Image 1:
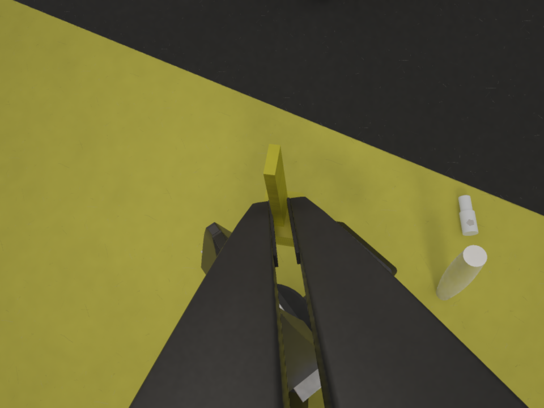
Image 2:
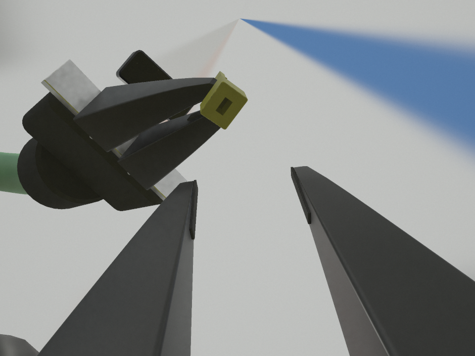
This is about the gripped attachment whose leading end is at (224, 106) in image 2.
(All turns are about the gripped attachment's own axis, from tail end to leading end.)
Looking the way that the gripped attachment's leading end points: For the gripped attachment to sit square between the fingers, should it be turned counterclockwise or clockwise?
Counterclockwise
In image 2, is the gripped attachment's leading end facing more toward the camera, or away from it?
Toward
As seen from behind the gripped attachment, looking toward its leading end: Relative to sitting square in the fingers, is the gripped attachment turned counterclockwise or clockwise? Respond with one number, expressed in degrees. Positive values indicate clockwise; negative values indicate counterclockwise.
+17
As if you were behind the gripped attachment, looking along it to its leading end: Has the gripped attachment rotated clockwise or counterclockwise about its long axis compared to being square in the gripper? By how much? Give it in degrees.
17 deg clockwise
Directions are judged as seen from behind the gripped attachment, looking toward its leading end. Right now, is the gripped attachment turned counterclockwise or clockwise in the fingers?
Clockwise
